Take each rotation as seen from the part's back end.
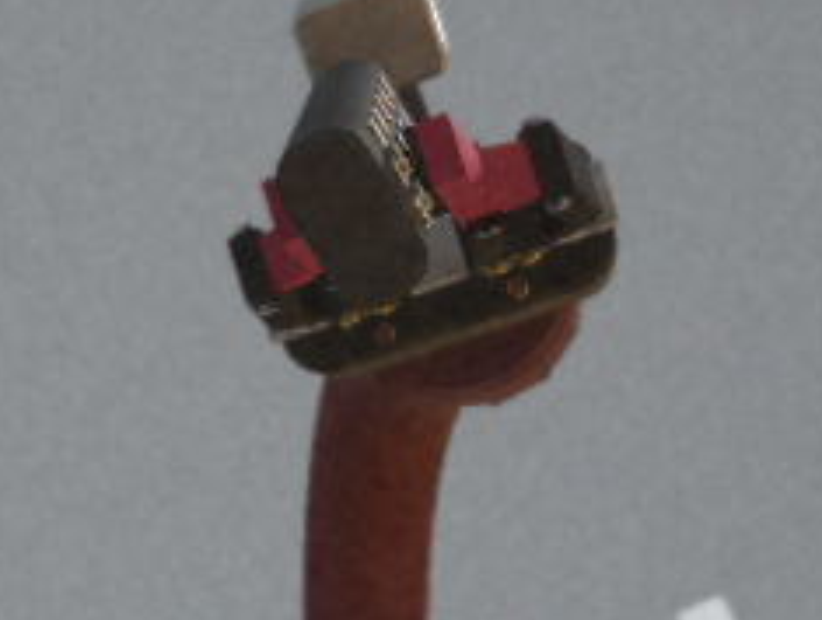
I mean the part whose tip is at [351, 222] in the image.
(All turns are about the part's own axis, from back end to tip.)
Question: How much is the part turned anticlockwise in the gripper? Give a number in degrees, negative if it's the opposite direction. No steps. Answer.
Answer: -11
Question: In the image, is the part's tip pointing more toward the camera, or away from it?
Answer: toward
